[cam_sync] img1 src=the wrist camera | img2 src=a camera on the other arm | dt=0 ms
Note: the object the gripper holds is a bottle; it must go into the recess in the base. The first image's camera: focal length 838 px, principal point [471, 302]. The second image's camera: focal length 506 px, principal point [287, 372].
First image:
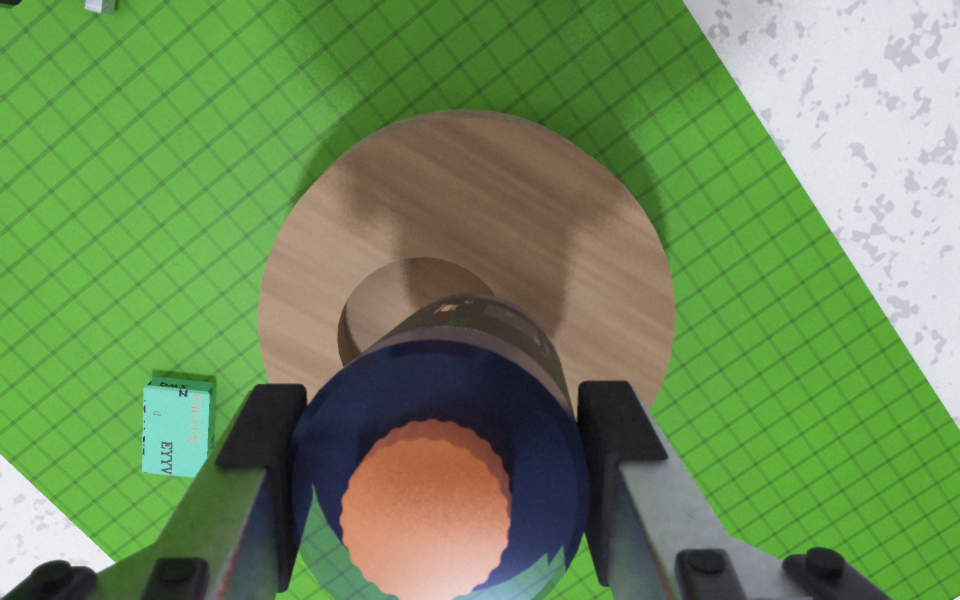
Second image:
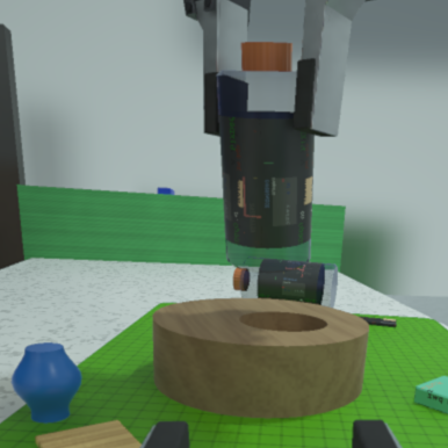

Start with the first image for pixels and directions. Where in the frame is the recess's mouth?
[423, 340]
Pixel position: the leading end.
[471, 383]
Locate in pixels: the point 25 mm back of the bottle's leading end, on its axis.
[465, 401]
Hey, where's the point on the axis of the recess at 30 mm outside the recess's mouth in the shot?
[420, 375]
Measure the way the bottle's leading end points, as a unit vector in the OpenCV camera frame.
[0.07, -0.09, 0.99]
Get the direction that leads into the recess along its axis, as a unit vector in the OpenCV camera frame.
[-0.03, -0.29, 0.96]
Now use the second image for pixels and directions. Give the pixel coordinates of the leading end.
[268, 259]
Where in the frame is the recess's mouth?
[283, 320]
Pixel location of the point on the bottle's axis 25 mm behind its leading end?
[268, 218]
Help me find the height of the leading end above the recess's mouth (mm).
35
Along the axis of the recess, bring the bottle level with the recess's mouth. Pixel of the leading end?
[265, 316]
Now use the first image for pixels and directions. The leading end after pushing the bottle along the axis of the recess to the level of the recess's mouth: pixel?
[468, 340]
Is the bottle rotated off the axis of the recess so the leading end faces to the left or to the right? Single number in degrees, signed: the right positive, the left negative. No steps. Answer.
6
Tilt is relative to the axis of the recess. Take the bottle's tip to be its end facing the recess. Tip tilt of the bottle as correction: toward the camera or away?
As correction, the tip should be tilted 12° toward the camera.
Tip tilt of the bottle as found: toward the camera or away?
As found, the tip is tilted 12° away from the camera.
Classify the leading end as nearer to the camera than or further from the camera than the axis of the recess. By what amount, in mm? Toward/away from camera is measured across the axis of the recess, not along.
0 mm
